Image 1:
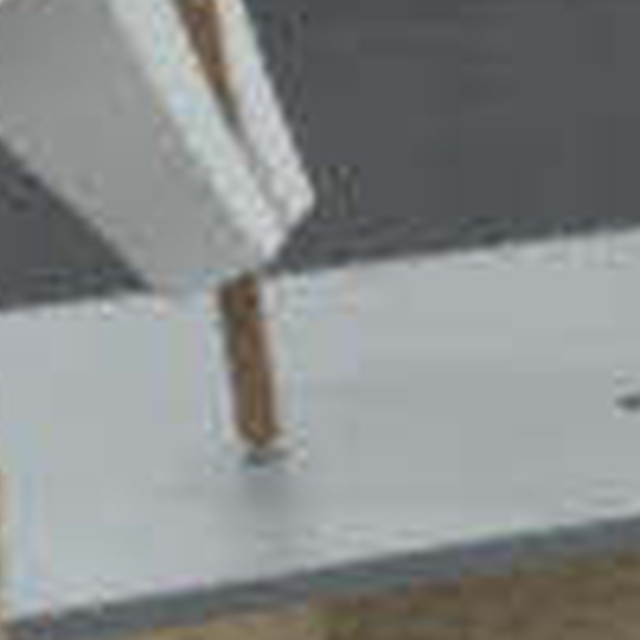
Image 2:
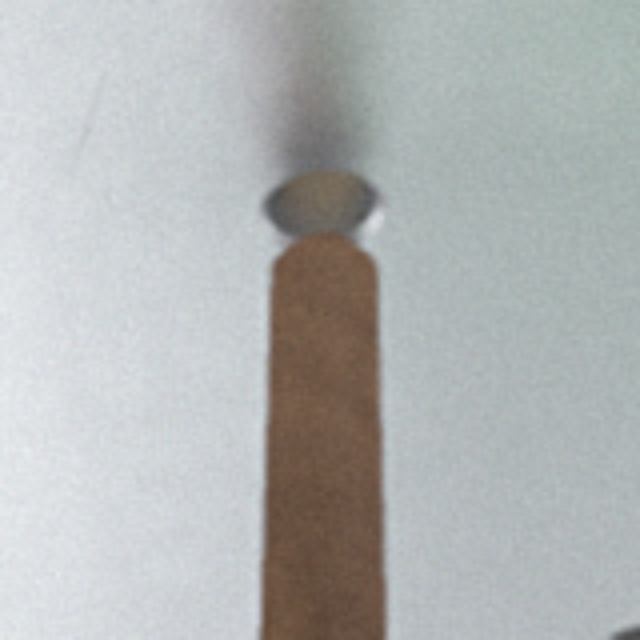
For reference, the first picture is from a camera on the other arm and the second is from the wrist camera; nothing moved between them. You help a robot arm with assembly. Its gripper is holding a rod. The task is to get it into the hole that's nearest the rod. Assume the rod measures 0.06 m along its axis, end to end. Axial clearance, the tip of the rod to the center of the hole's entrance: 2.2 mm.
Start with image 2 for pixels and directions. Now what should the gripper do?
Tilt the rod's back end 4.5° right, pivoting on its tip. Then push it straight in.
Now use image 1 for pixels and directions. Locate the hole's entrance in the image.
(262, 456)
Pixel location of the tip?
(260, 441)
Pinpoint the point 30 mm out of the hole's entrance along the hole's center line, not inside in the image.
(237, 236)
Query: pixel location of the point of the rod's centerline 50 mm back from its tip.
(204, 72)
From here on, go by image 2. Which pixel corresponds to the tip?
(324, 255)
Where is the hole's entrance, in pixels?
(321, 212)
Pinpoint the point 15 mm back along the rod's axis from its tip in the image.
(323, 611)
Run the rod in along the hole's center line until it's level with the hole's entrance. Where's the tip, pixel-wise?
(321, 212)
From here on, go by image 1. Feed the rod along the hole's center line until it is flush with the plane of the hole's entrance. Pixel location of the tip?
(262, 456)
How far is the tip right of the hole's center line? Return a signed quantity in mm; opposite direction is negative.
0
